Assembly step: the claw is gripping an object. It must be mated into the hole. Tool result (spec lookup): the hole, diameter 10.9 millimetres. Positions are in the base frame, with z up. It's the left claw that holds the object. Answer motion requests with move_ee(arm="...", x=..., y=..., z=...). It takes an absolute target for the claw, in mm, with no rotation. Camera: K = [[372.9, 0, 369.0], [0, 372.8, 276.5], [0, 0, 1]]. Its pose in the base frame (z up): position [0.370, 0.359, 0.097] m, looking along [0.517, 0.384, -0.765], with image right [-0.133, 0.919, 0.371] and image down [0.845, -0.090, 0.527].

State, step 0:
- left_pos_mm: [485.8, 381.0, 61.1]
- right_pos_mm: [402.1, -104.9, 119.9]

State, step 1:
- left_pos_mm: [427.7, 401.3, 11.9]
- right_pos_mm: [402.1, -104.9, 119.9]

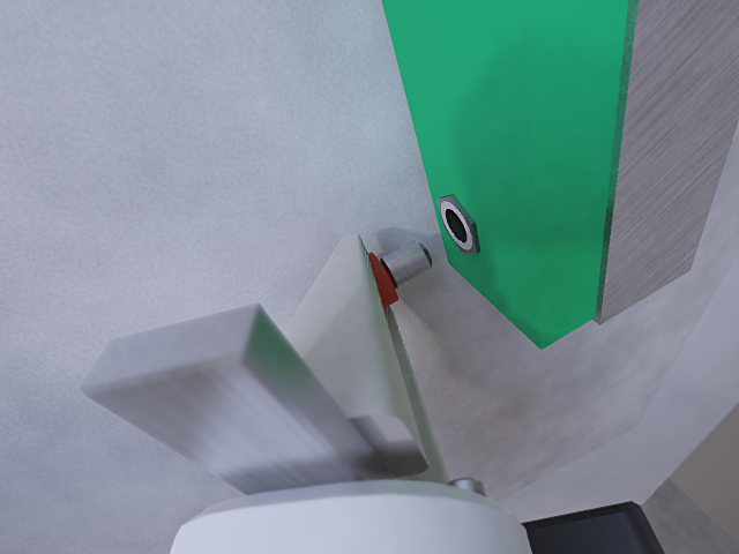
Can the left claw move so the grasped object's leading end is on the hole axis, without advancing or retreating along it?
move_ee(arm="left", x=423.1, y=398.8, z=13.8)
